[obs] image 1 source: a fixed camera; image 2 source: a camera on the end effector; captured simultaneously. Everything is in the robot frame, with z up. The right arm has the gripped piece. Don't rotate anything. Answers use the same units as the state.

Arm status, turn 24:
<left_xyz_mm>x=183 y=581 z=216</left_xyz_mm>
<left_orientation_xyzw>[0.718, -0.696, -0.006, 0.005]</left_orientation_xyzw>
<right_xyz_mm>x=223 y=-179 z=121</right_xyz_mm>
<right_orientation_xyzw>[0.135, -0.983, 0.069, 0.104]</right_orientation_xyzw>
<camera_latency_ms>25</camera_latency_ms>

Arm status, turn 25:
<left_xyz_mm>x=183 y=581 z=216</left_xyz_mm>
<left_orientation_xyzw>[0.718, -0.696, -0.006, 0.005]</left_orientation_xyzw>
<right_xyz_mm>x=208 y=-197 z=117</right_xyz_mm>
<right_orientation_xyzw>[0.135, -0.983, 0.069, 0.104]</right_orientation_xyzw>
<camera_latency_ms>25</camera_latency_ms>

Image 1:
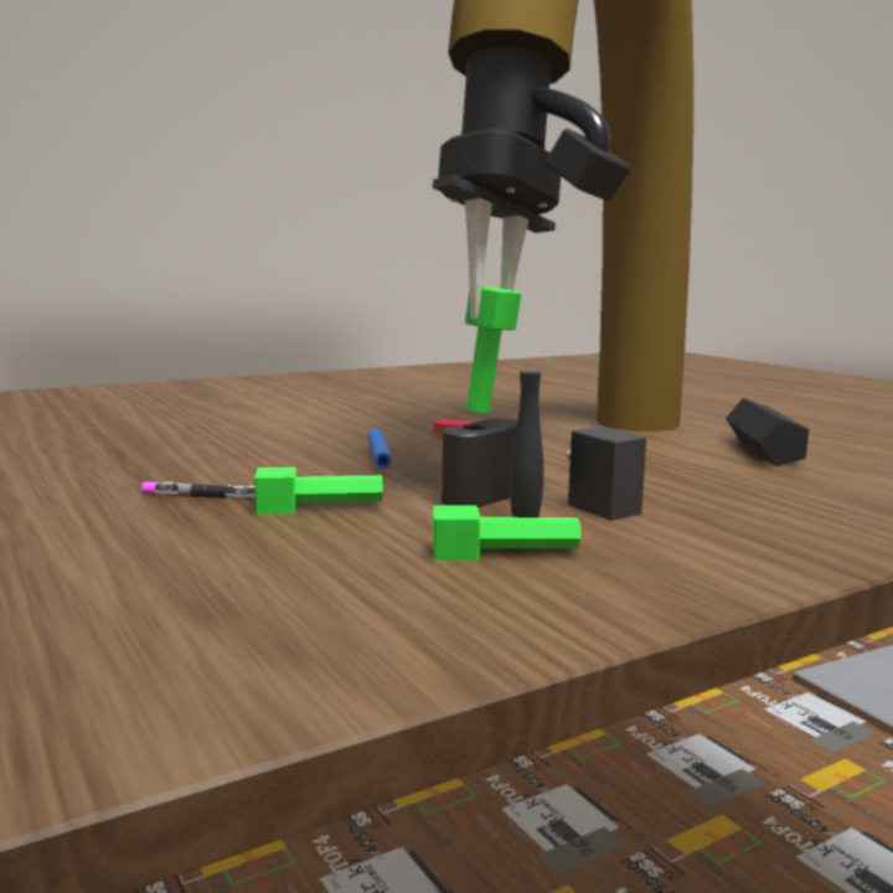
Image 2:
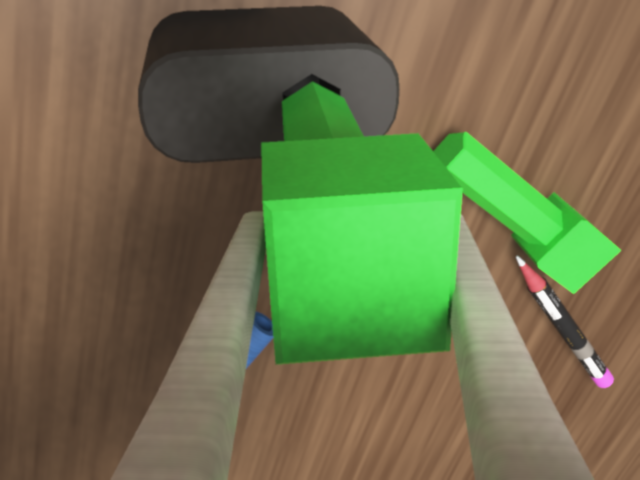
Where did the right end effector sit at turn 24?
x=223 y=-179 z=121
